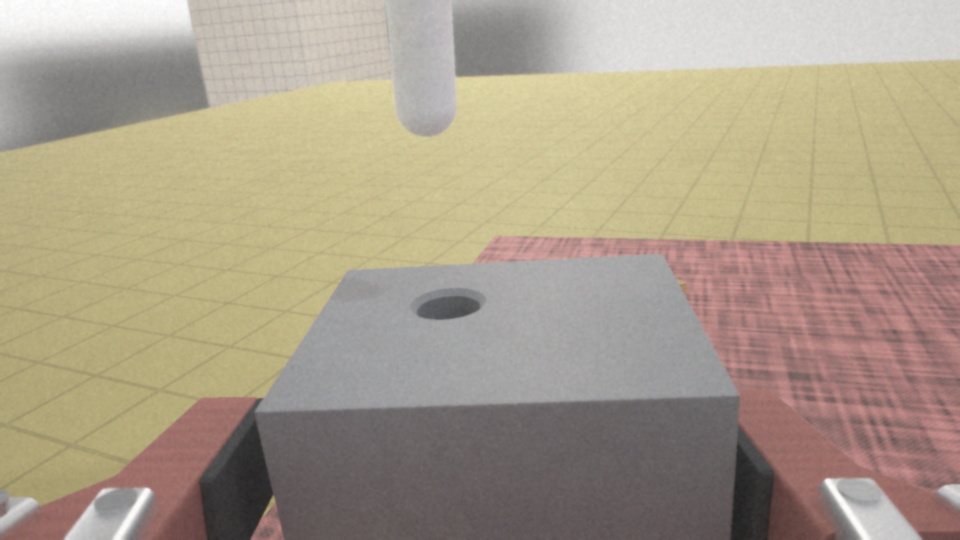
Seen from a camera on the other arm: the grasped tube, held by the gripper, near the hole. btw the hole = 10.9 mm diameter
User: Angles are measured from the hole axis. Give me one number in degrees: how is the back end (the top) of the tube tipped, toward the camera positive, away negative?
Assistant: +2.8°
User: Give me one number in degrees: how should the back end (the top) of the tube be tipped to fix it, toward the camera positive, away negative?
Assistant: -2.8°
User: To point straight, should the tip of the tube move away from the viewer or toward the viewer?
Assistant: toward
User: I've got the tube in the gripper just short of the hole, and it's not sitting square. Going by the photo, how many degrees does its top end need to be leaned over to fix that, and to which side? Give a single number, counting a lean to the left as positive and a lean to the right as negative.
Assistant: 2.1°
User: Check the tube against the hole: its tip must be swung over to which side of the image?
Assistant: Right
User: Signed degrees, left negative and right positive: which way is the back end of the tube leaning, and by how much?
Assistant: +2.1°
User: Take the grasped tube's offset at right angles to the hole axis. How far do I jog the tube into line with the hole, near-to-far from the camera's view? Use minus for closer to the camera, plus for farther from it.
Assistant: +1.5 mm
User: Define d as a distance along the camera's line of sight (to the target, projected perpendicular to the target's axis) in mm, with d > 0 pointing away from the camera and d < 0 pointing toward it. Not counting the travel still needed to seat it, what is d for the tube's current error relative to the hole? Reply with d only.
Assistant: -1.5
